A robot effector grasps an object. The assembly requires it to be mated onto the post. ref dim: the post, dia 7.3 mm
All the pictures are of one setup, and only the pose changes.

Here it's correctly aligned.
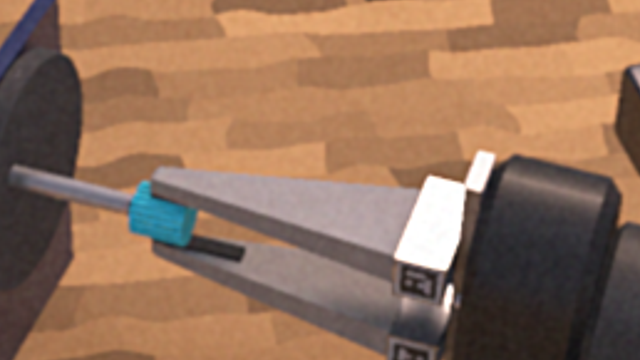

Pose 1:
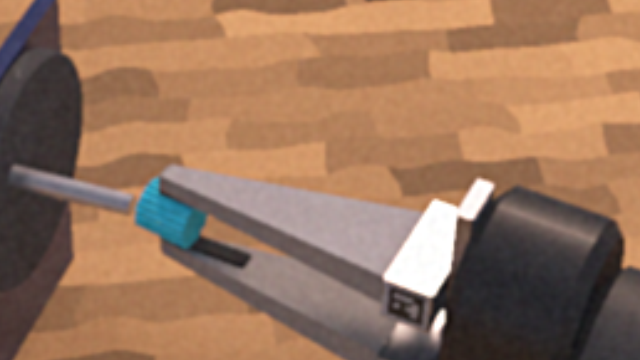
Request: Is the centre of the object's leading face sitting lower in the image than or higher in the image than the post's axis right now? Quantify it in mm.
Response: higher, 2.7 mm

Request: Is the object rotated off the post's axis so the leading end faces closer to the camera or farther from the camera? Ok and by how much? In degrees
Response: farther, 6°

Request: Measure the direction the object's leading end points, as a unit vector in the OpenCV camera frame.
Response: [-0.90, -0.40, 0.18]

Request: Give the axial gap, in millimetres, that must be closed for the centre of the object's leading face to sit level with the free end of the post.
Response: 5.5 mm

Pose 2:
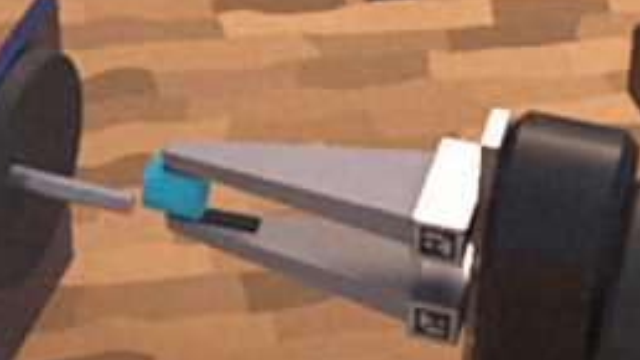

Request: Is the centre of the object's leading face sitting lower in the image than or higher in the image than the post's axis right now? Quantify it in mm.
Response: higher, 9.1 mm

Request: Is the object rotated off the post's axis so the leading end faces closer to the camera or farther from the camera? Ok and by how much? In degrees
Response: 0°

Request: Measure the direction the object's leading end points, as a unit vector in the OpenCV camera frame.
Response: [-0.98, -0.20, 0.07]

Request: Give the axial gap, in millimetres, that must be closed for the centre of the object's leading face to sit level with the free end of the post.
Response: 6.1 mm

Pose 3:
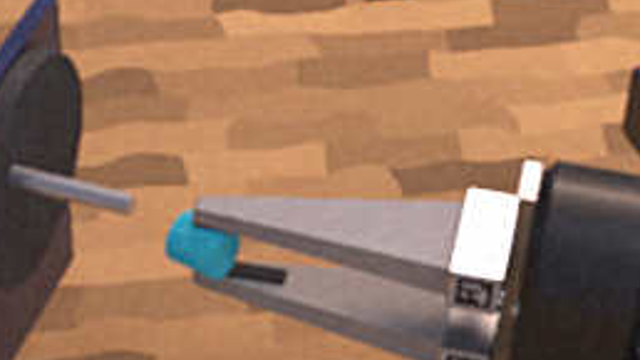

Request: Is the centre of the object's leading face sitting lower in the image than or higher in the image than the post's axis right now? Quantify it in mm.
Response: lower, 5.4 mm

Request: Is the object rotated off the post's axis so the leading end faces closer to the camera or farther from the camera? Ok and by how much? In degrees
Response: farther, 14°

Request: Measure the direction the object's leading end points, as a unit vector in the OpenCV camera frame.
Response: [-0.87, -0.37, 0.31]

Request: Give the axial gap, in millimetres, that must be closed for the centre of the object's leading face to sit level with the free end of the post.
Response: 17.1 mm

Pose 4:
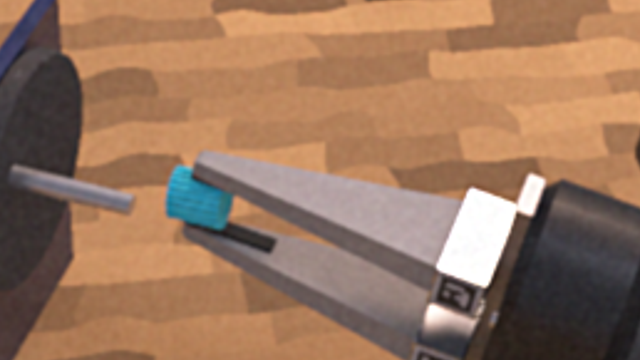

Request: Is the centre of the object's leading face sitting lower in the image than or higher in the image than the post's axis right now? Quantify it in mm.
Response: higher, 7.9 mm

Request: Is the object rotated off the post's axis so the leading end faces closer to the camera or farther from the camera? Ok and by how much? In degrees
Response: farther, 2°

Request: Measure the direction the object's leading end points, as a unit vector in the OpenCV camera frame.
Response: [-0.97, -0.21, 0.10]

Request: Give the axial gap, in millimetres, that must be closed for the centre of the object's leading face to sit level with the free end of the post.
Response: 12.0 mm

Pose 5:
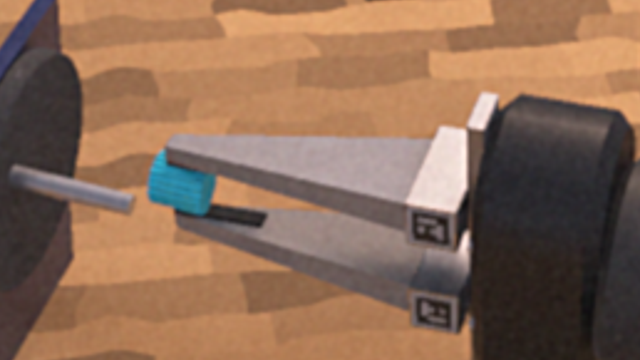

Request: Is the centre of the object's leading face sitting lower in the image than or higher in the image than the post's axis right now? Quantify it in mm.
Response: higher, 11.5 mm

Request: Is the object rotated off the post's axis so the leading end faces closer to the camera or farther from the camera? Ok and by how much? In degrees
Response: 0°

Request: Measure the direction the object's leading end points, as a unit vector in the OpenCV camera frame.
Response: [-0.97, -0.24, 0.07]

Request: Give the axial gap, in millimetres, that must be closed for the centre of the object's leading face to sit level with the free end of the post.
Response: 5.7 mm

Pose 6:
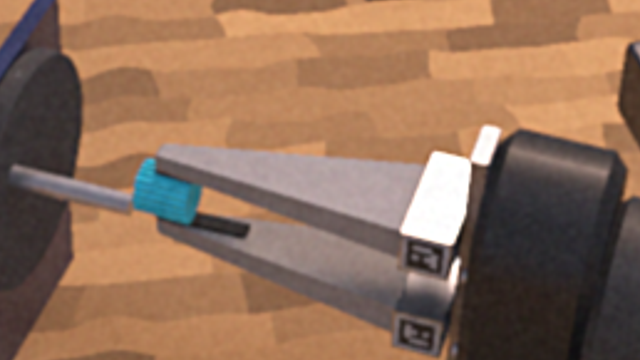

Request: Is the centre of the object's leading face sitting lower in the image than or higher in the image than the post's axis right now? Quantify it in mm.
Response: higher, 7.7 mm

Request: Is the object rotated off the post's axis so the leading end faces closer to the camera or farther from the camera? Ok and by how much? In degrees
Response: farther, 1°

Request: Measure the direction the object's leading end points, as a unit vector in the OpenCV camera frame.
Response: [-0.96, -0.26, 0.08]

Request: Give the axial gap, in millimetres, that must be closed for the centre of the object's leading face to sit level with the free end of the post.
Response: 1.9 mm

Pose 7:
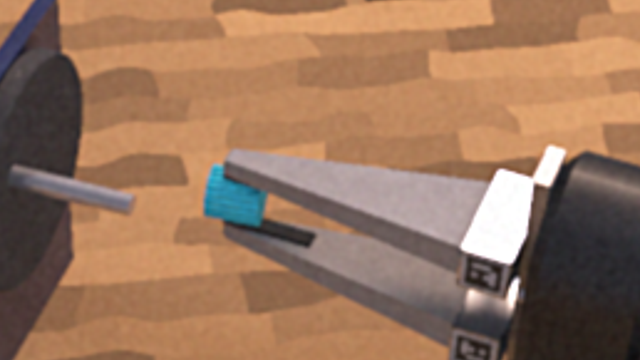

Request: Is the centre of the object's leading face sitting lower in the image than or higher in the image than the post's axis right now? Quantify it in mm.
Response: higher, 11.2 mm

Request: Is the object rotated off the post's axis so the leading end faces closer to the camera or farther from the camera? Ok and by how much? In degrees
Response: closer, 4°

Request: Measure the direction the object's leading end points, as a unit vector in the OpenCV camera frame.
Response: [-0.98, -0.18, 0.00]

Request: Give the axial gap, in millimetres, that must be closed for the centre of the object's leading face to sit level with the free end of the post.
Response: 22.7 mm
